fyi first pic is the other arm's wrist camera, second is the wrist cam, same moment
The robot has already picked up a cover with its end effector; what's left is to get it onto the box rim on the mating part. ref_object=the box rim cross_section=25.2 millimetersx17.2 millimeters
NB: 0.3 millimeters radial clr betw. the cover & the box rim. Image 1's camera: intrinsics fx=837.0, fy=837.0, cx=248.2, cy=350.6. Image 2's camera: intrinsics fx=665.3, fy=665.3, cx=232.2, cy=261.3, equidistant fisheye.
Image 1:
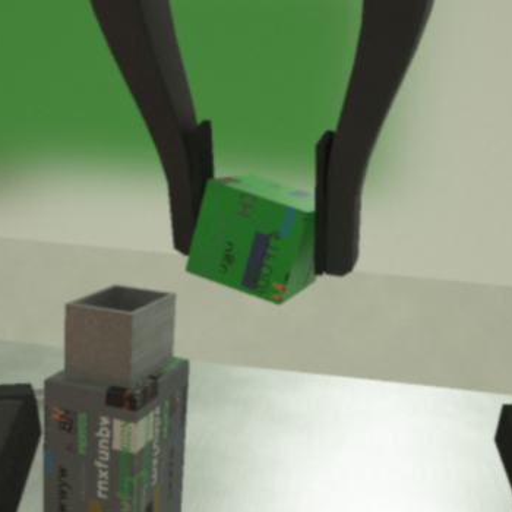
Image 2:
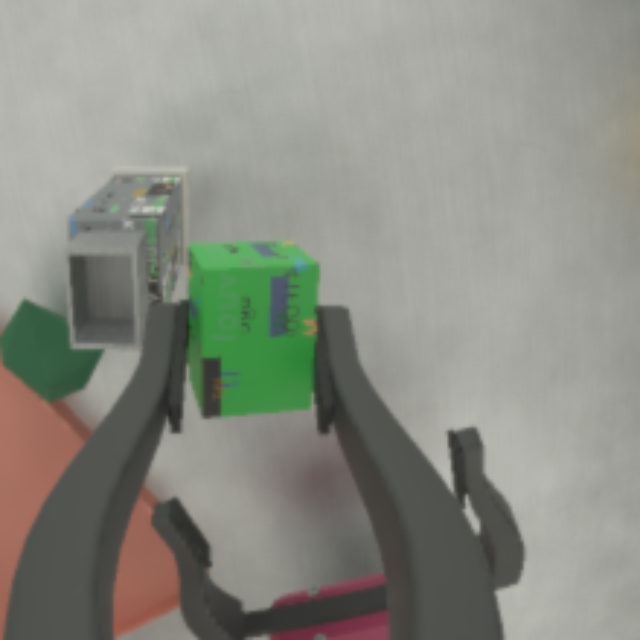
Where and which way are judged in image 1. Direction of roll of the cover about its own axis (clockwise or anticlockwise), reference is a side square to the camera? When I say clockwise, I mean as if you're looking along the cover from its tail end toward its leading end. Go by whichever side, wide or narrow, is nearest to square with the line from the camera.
Clockwise
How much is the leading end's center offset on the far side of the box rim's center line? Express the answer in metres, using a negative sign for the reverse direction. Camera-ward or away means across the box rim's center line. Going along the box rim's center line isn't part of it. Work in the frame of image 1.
-0.0102
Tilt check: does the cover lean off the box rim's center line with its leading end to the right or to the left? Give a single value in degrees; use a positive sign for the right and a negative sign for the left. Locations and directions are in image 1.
-11
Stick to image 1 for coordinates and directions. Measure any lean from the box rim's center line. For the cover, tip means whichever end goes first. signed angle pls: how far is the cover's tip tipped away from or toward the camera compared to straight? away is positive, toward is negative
+3°
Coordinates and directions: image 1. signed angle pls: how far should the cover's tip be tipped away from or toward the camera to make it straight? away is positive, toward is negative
-3°
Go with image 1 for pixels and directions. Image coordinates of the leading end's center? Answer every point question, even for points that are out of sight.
(253, 277)
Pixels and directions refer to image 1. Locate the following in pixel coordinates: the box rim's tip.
(123, 298)
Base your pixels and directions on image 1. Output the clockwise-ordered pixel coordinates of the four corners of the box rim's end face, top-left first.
(64, 303), (114, 284), (176, 293), (132, 314)
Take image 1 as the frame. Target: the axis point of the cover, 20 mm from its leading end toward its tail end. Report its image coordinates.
(277, 193)
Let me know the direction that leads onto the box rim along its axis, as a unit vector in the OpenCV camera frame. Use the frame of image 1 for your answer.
[-0.07, 0.96, 0.29]
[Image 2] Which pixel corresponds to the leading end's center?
(238, 309)
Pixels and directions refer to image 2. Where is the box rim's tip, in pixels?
(102, 300)
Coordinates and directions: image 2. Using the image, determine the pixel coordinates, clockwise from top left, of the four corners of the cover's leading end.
(187, 243), (290, 240), (284, 369), (188, 375)
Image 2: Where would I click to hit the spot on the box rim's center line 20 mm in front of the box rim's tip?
(84, 331)
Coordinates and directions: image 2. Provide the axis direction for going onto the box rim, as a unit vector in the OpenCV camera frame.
[0.00, -0.27, 0.96]
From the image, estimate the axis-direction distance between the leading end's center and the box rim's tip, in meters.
0.0091 m
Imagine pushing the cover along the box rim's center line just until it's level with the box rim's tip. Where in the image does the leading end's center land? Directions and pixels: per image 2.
(238, 296)
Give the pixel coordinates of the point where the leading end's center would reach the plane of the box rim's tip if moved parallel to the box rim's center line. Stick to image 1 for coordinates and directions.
(250, 316)
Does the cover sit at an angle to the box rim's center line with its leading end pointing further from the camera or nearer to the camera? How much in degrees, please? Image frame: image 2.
Further, 4 degrees
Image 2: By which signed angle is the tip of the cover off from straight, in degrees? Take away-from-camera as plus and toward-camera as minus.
+4°
